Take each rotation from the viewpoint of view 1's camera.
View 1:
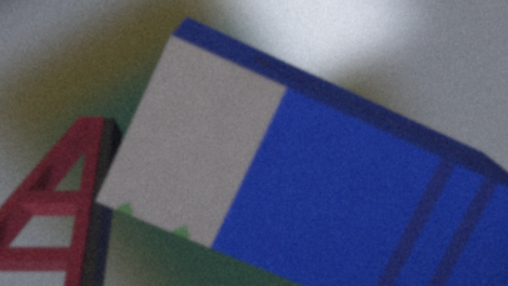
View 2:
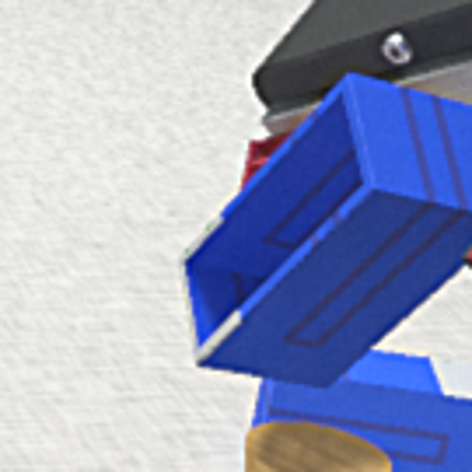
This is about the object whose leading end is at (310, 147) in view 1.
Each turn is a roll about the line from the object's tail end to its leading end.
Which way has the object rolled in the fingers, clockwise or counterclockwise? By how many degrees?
25° clockwise
